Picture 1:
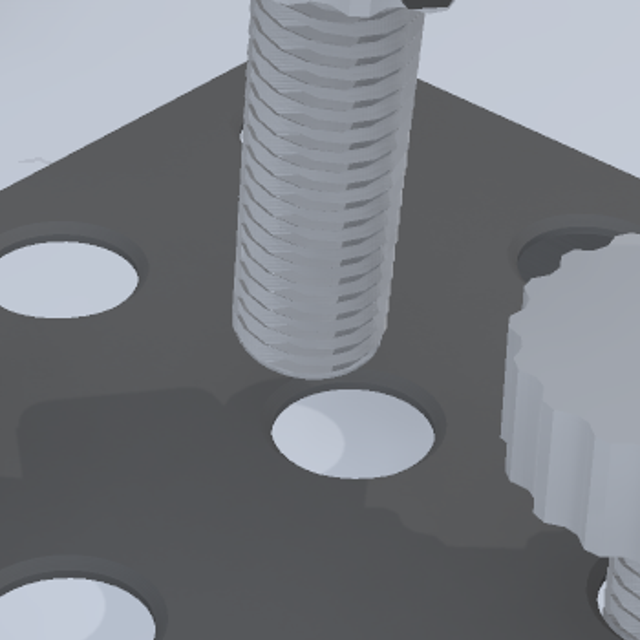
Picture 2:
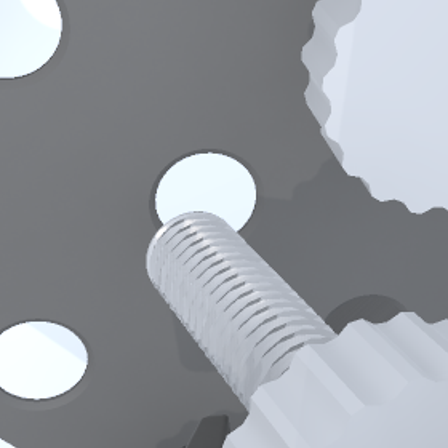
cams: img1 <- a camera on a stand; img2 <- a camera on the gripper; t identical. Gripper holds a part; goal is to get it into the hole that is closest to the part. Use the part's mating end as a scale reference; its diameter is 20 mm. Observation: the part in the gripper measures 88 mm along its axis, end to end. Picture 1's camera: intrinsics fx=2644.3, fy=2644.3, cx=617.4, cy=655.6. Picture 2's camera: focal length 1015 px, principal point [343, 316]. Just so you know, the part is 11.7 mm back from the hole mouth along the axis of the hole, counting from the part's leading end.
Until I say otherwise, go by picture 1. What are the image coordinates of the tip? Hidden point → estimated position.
[308, 326]
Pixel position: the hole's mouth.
[353, 421]
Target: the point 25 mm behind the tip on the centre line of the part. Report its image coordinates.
[321, 186]
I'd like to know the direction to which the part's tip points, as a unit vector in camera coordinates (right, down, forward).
[-0.16, 0.58, 0.80]
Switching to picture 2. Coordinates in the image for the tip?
[191, 254]
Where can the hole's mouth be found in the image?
[207, 203]
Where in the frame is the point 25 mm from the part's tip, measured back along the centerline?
[239, 310]
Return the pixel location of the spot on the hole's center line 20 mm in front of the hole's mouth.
[222, 247]
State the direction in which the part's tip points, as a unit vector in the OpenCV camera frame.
[-0.47, -0.46, 0.76]
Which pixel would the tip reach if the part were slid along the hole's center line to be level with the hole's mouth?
[183, 228]
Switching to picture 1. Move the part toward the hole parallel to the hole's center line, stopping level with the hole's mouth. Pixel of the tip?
[307, 400]
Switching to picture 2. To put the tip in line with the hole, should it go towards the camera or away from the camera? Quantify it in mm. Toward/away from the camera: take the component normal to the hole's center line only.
4.1 mm towards
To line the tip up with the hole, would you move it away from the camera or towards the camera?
Towards
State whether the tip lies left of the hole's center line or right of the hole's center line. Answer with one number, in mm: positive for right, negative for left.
-6.3
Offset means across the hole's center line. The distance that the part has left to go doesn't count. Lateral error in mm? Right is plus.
-6.3 mm
